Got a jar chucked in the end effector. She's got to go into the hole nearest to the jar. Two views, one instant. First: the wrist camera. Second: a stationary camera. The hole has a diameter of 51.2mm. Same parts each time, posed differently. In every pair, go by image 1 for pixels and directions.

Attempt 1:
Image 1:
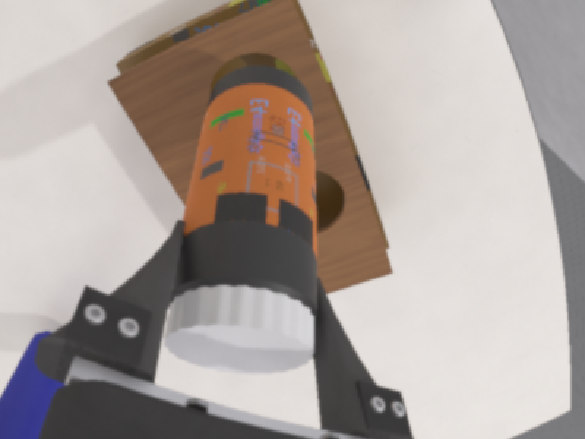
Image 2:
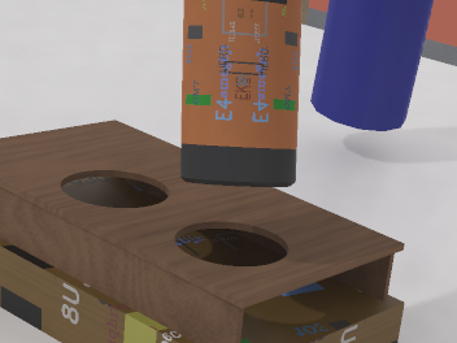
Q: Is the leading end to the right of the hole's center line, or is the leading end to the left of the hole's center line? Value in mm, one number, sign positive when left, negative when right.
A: -2.8
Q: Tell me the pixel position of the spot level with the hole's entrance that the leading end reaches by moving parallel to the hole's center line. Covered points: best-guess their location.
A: [260, 85]

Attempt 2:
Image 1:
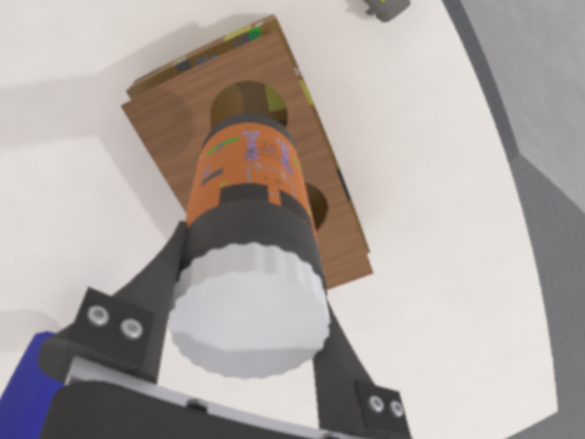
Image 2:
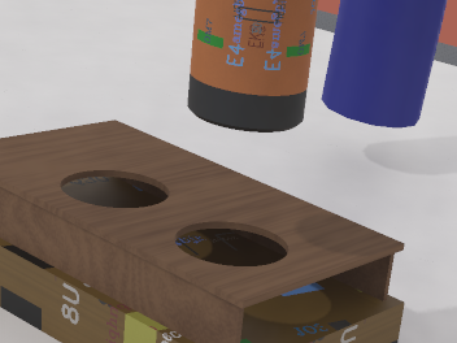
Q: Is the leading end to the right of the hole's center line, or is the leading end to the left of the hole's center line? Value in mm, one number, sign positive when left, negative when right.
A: 0.0
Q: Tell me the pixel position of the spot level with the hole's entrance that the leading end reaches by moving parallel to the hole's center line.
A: [248, 118]

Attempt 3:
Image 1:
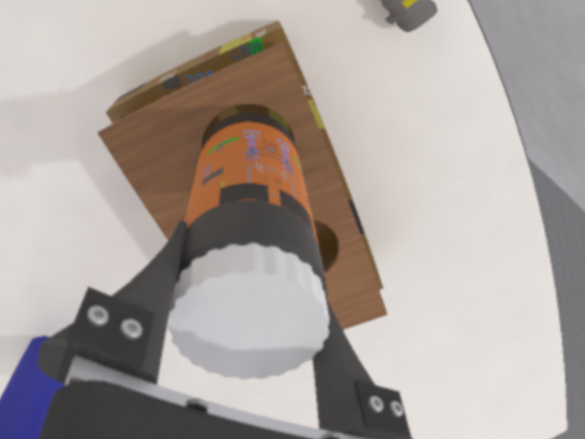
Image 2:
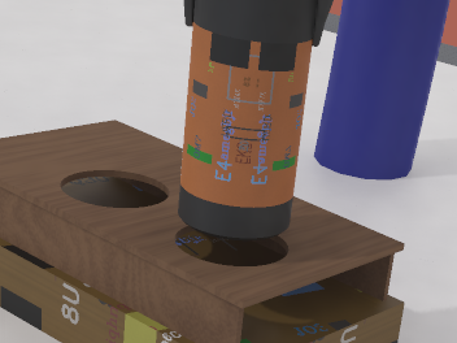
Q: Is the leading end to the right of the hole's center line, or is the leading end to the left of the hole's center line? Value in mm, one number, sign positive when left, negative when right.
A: -0.4
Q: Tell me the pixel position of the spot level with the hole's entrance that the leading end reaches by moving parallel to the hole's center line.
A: [249, 147]

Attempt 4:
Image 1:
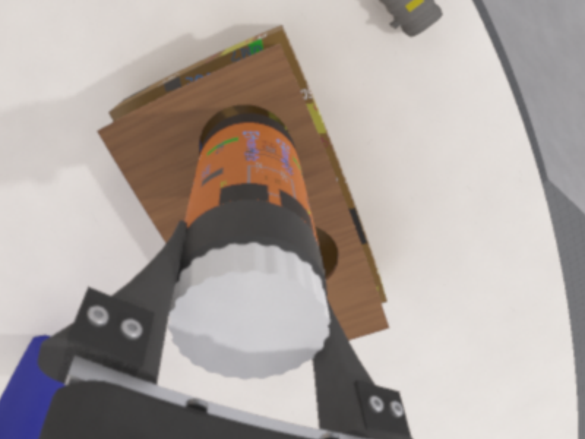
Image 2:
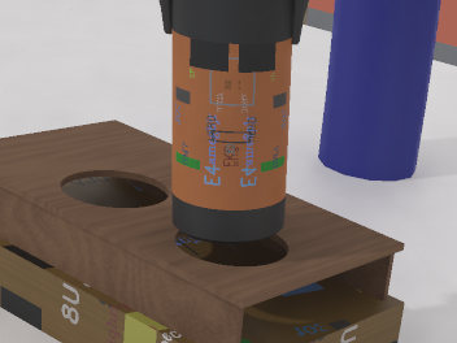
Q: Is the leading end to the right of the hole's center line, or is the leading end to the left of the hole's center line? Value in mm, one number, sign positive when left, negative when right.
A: -2.5
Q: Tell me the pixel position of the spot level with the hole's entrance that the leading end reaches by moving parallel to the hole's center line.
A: [249, 150]
